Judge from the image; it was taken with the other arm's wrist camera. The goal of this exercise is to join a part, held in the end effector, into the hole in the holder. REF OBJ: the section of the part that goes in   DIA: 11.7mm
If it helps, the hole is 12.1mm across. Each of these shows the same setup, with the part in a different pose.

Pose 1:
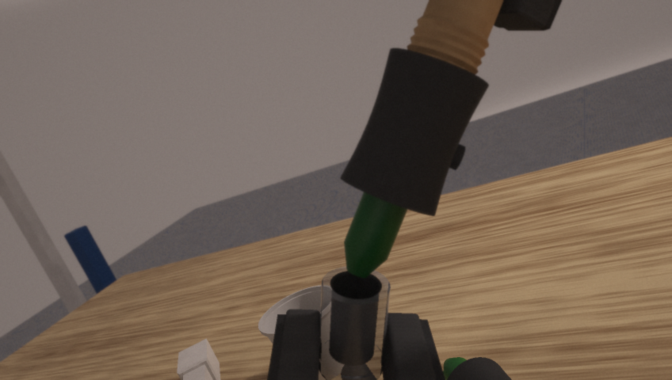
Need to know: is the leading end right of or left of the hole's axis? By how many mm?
0.1 mm left
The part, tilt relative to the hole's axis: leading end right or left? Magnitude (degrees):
17 degrees left
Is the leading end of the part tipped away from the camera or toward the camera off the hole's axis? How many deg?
17 degrees toward
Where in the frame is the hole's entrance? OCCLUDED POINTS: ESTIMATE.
(356, 284)
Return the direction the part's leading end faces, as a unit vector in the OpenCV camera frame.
[-0.36, 0.93, 0.13]
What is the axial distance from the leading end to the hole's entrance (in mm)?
3.3

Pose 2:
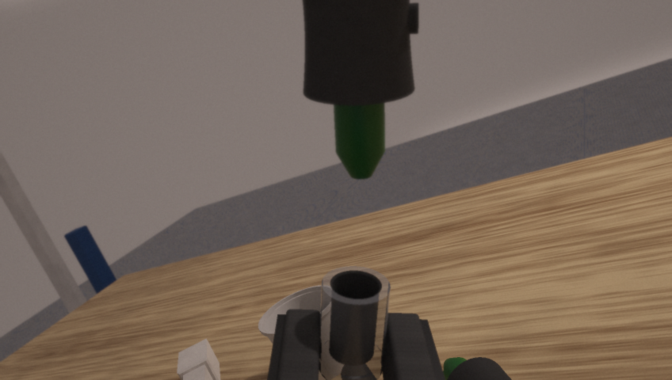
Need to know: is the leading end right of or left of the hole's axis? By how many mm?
0.6 mm left
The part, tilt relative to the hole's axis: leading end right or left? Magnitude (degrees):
5 degrees right
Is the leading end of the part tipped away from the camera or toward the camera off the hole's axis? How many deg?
2 degrees away
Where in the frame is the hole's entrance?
(356, 284)
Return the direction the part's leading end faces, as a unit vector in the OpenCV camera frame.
[0.05, 0.90, 0.43]
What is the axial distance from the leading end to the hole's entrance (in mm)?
27.9

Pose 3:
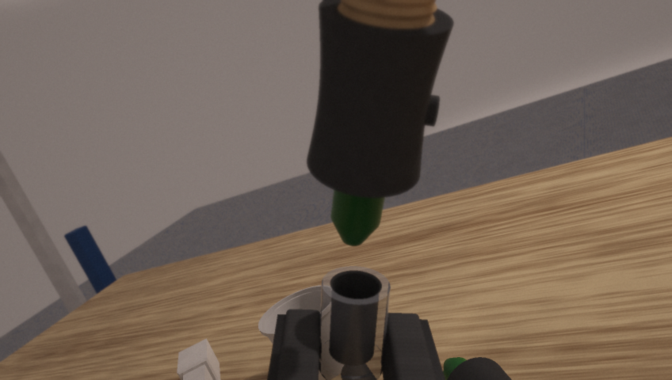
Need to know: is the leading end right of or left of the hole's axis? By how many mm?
1.6 mm left
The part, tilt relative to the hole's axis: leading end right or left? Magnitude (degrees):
4 degrees left
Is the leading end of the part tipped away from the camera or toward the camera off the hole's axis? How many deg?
11 degrees away
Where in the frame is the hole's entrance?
(356, 284)
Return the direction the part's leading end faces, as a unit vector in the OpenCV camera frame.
[-0.10, 0.82, 0.56]
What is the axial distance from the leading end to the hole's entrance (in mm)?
13.9

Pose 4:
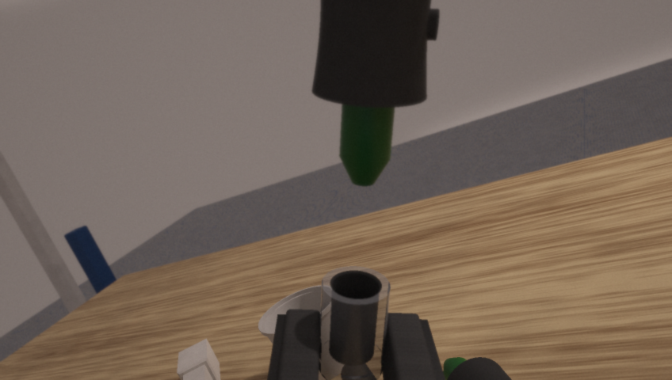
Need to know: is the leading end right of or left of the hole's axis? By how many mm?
0.0 mm
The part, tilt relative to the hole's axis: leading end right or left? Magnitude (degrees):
0 degrees
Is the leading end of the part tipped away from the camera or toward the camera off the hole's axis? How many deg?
0 degrees
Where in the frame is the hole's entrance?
(356, 284)
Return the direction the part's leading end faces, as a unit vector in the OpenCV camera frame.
[-0.04, 0.92, 0.39]
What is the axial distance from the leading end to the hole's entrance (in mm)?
28.1

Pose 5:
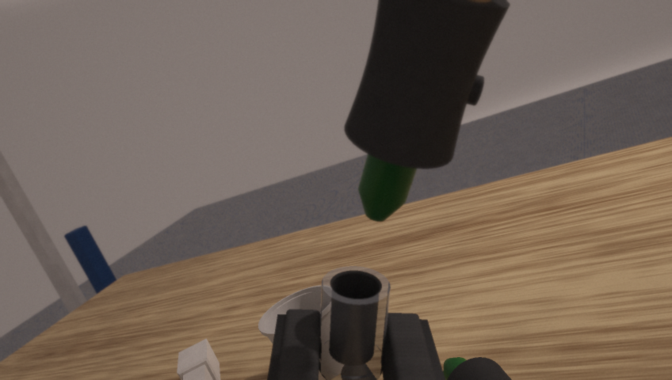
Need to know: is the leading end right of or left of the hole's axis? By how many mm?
3.6 mm right
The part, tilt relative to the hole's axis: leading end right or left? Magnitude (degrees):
10 degrees left
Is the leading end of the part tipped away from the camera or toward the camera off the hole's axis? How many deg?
8 degrees away
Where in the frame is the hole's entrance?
(356, 284)
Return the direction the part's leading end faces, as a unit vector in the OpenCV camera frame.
[-0.21, 0.83, 0.52]
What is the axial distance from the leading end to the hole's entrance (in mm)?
18.9

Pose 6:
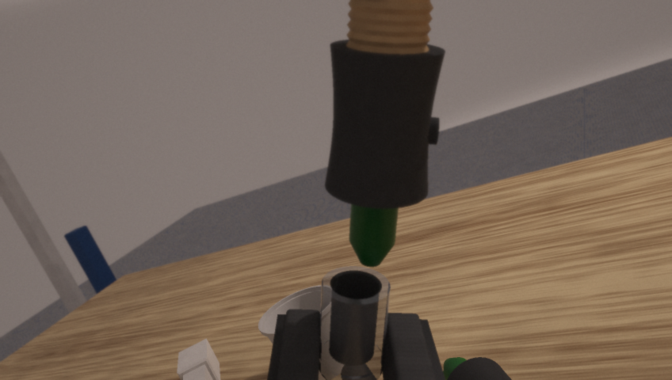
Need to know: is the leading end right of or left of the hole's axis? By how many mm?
3.2 mm right
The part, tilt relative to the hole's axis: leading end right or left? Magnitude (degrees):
0 degrees
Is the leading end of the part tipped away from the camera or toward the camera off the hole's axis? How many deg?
0 degrees
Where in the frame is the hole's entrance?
(356, 284)
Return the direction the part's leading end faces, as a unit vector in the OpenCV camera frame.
[-0.04, 0.92, 0.39]
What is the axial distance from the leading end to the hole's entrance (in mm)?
4.4
